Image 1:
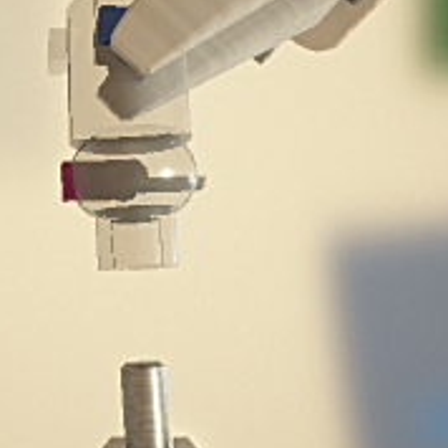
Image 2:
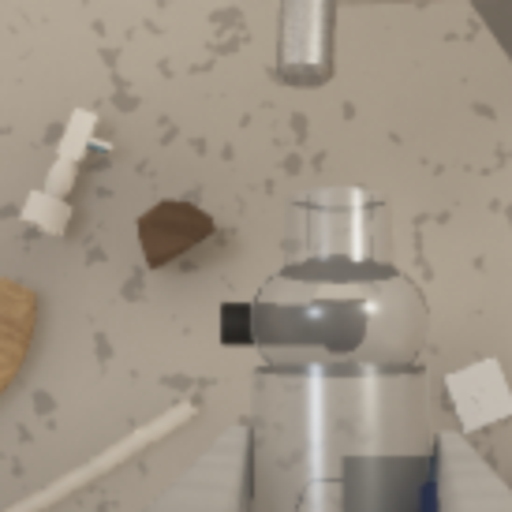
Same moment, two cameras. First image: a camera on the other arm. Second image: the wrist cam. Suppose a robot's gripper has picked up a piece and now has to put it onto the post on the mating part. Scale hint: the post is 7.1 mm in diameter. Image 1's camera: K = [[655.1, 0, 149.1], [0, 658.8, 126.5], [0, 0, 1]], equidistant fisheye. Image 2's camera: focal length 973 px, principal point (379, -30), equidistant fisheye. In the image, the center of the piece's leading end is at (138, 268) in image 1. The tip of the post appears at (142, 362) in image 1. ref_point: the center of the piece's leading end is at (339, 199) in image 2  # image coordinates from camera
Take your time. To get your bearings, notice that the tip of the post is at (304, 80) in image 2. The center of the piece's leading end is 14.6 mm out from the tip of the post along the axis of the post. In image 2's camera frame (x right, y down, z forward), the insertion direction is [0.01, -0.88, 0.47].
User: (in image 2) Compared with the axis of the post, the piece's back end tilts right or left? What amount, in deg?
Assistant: Right, 1.4°
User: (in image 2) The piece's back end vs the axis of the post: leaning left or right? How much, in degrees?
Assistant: Right, 1.4°
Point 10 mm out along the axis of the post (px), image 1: (138, 299)
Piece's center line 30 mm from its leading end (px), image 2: (341, 459)
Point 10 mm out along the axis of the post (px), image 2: (301, 159)
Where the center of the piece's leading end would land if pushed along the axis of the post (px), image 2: (341, 82)
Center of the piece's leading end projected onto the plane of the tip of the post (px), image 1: (144, 363)
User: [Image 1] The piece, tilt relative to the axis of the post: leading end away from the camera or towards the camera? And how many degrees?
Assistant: Away, 1.4°
